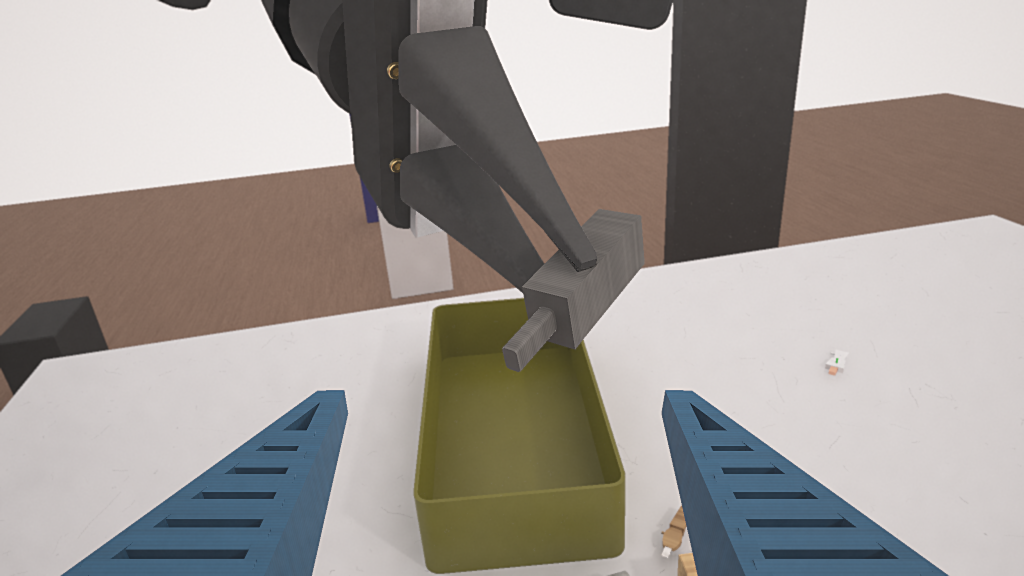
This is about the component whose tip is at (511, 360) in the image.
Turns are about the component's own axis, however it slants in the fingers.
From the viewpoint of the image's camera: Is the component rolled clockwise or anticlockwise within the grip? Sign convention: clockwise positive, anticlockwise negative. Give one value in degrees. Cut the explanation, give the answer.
-19
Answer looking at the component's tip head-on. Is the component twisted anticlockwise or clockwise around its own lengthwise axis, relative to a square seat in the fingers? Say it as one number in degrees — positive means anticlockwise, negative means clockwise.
+19
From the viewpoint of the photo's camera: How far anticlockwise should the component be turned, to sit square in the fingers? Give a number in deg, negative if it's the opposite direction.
-19
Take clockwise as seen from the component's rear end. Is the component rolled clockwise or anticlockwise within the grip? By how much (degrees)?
clockwise, 19 degrees
